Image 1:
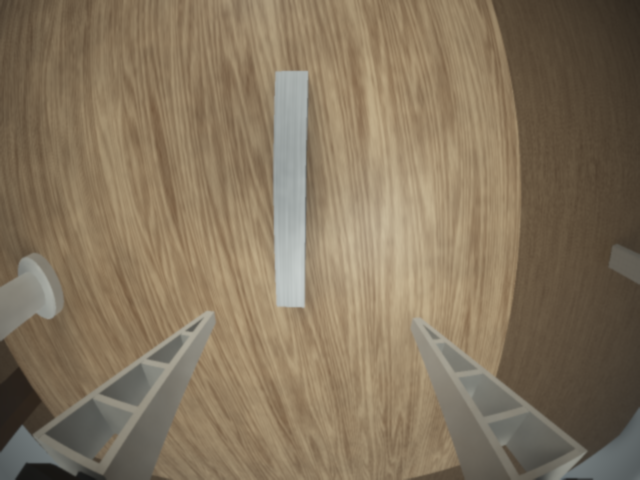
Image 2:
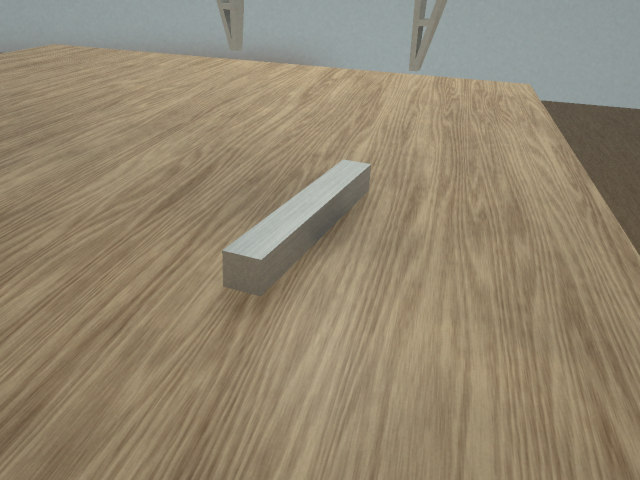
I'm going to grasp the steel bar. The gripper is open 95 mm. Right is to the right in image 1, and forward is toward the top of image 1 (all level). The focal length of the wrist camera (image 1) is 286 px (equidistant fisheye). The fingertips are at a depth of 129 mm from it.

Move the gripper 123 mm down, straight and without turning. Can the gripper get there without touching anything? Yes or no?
No

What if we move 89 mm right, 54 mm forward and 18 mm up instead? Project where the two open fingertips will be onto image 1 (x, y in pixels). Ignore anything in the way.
(429, 213) and (590, 227)

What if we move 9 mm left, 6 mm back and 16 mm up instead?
(188, 344) and (399, 355)
